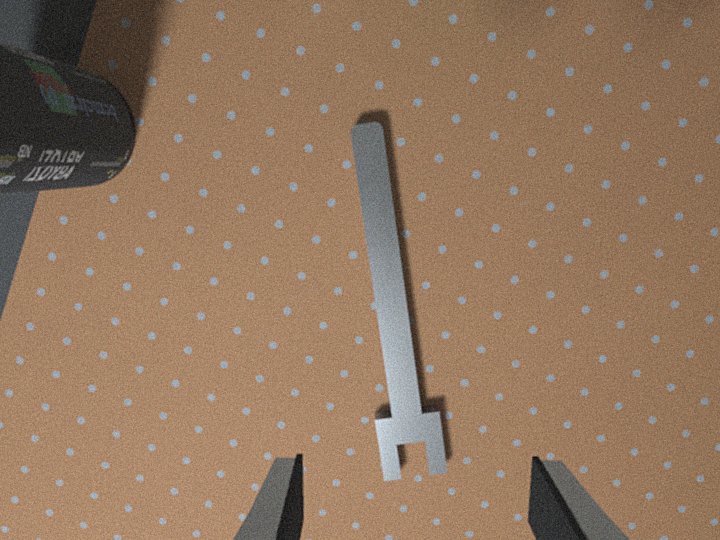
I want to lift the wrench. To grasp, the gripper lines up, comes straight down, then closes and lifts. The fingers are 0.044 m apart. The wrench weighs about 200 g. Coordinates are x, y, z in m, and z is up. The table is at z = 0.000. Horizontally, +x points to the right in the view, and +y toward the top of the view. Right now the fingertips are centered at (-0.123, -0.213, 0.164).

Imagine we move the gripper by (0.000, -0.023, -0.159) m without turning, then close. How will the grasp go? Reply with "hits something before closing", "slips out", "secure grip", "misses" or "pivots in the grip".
secure grip
